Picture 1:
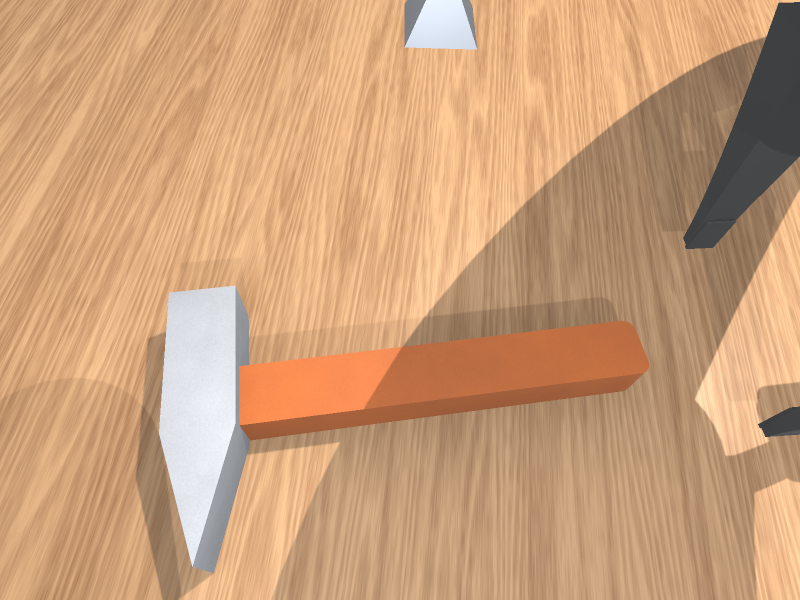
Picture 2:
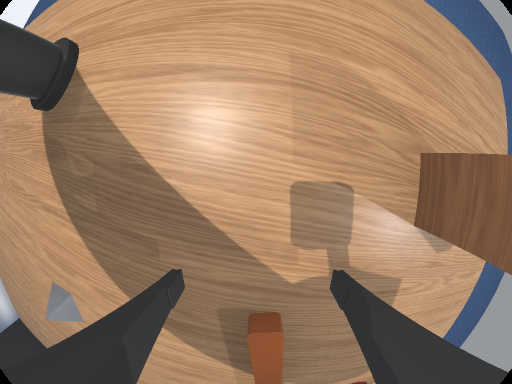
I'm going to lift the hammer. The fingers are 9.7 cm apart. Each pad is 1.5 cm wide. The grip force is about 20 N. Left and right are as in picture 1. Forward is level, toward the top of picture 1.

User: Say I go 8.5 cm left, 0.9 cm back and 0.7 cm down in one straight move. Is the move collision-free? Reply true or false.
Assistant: true
